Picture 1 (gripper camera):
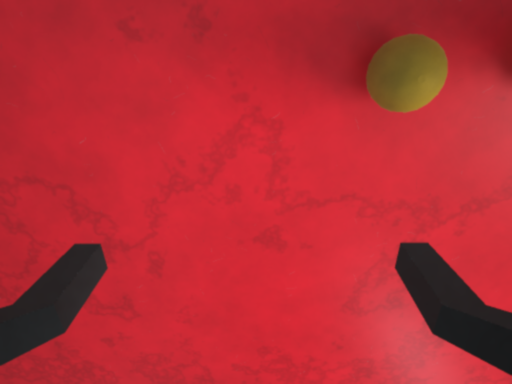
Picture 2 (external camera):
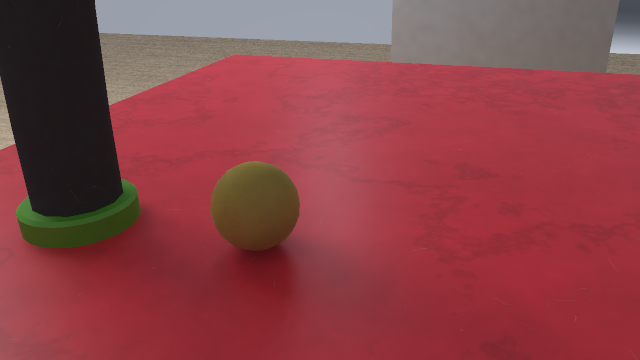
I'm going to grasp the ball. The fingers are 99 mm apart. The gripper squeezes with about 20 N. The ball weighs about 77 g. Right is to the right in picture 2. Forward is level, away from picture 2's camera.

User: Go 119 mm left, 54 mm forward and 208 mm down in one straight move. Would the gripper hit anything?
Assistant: No.
